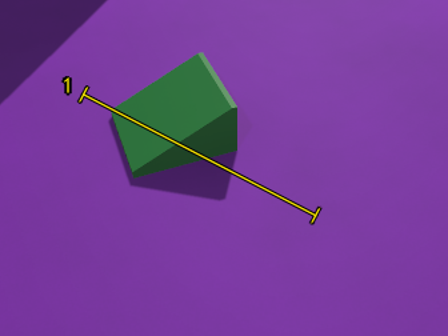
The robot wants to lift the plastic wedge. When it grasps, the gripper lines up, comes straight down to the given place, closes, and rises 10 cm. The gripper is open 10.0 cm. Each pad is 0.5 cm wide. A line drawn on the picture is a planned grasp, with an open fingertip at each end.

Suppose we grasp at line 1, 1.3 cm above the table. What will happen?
The fingers miss it, and close on air.
